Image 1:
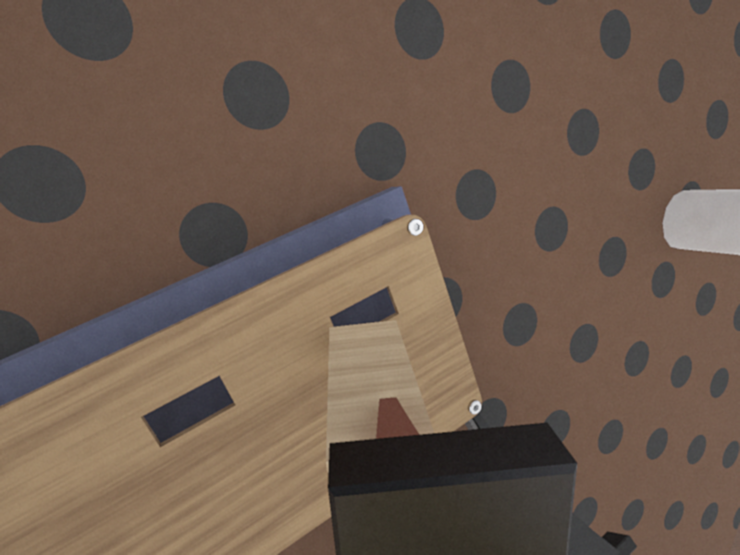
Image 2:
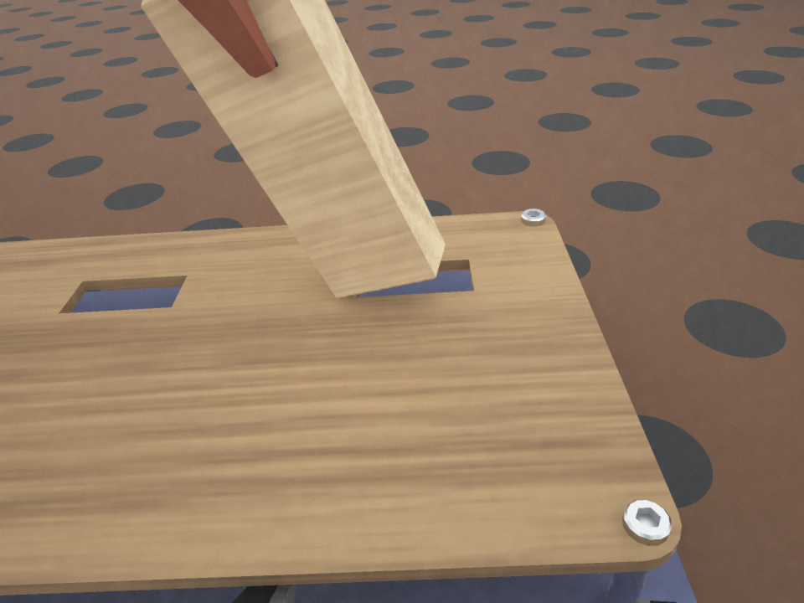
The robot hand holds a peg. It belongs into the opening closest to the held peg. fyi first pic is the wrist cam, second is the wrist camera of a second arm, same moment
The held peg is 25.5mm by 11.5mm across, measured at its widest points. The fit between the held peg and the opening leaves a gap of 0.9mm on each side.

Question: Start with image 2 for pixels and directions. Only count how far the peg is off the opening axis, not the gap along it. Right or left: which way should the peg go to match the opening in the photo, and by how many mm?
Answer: Right, 5 mm
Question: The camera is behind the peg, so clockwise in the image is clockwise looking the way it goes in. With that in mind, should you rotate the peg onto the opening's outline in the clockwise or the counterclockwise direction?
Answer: Rotate it in the counterclockwise direction.
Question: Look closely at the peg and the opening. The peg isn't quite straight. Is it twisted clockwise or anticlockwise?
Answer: clockwise
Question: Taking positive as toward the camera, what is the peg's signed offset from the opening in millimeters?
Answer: +5 mm
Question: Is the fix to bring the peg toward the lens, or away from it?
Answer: Away from the lens, 5 mm.
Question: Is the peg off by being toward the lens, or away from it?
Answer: Toward the lens, 5 mm.
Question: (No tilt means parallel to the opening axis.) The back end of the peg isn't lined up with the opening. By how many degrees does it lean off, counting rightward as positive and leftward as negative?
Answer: -21°
